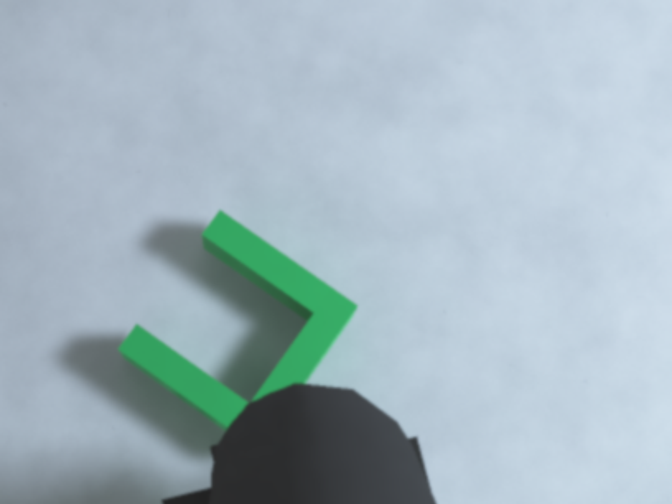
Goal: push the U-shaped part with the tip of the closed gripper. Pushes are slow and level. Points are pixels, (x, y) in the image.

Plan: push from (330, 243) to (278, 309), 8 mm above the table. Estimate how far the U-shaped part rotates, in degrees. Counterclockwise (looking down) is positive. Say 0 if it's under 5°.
0
